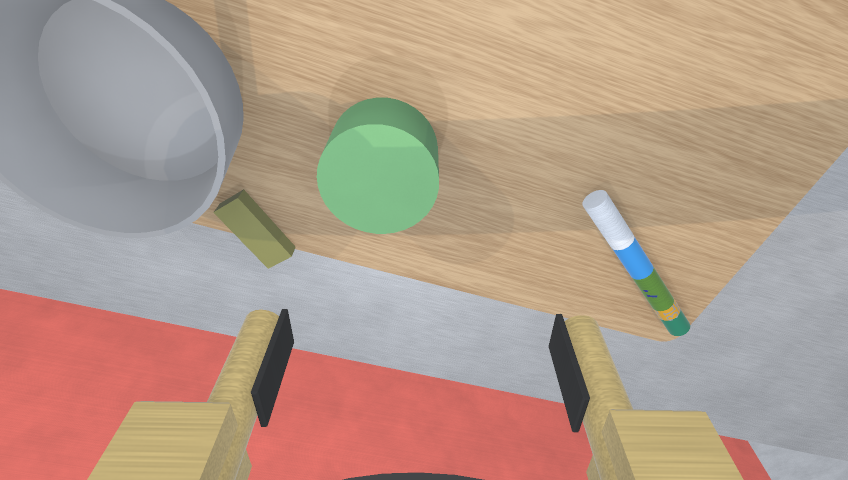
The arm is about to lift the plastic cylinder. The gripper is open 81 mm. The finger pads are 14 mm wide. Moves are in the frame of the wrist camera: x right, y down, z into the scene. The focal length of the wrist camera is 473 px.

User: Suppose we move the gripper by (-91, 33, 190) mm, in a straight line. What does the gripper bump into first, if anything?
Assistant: Nothing

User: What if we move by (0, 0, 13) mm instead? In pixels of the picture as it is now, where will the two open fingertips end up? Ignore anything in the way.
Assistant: (302, 318) and (541, 322)

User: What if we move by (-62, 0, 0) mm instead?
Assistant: (92, 325) and (353, 329)

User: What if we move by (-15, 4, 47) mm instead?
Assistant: (286, 314) and (483, 318)

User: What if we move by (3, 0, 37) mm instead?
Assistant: (326, 308) and (534, 311)

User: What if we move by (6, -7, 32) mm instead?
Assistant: (331, 292) and (544, 296)

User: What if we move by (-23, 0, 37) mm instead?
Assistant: (259, 309) and (467, 313)

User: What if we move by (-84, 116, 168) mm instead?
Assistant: (236, 453) and (357, 455)
